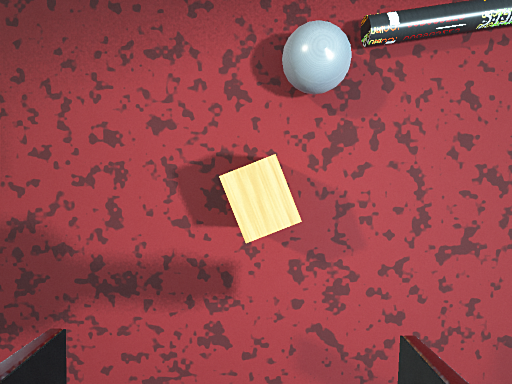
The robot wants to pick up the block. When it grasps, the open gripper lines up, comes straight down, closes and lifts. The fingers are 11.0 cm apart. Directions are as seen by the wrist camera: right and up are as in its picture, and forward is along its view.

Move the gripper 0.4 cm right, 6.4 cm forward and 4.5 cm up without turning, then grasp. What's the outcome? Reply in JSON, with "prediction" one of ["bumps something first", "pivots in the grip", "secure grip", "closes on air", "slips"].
{"prediction": "secure grip"}

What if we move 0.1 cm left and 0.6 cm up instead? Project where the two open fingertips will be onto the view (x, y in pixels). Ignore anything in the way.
(62, 339) and (394, 345)
